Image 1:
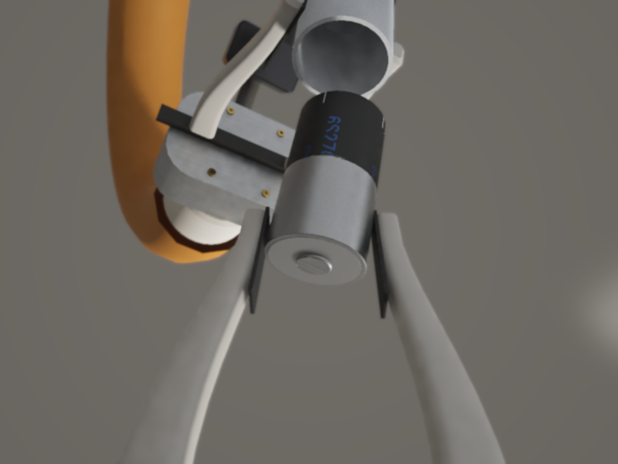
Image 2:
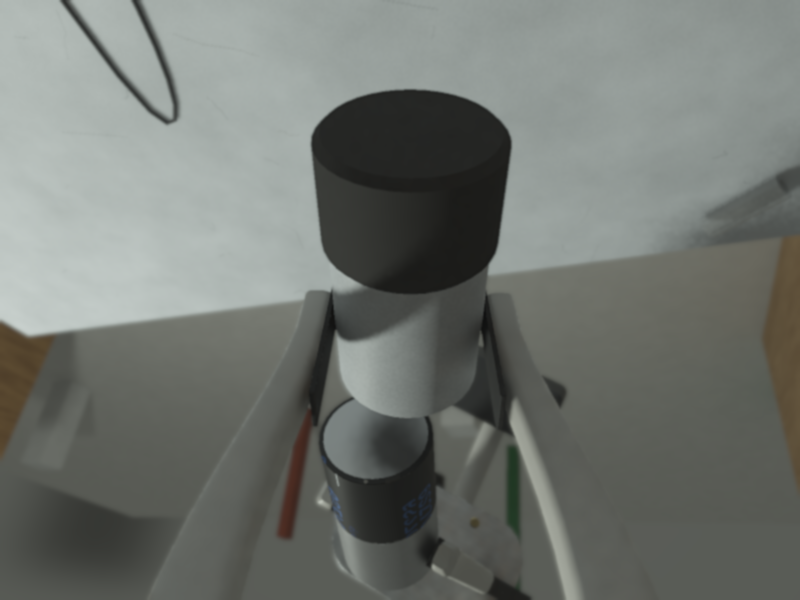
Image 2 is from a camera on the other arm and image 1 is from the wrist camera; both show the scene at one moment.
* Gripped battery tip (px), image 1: (342, 123)
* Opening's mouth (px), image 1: (341, 62)
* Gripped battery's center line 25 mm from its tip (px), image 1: (332, 174)
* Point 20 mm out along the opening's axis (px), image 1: (338, 99)
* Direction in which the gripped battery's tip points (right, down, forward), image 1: [0.18, -0.83, 0.52]
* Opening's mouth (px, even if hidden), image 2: (407, 362)
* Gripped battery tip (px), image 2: (375, 433)
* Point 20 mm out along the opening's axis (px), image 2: (407, 406)
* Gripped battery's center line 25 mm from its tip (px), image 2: (382, 484)
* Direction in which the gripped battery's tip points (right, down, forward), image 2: [-0.06, -0.76, -0.64]
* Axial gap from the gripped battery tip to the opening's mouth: 17 mm
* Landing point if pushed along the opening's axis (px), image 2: (374, 396)
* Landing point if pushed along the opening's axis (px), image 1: (345, 93)

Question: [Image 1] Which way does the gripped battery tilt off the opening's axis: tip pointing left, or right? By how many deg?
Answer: Right, 5 degrees

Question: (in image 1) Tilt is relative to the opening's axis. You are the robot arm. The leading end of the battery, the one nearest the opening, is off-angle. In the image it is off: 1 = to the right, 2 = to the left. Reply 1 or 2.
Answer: 1

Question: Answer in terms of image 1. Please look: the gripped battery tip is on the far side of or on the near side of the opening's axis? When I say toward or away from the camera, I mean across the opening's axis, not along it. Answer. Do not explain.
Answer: Far side

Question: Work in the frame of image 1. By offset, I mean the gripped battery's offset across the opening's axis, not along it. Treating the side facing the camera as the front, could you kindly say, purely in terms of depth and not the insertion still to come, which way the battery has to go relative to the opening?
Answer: Toward the front

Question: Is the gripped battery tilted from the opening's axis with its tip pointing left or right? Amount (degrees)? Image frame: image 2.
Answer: Left, 4 degrees

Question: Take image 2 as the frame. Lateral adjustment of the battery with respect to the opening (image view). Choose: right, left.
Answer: Right

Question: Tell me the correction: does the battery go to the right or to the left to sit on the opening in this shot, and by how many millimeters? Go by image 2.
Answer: To the right, 9 millimeters
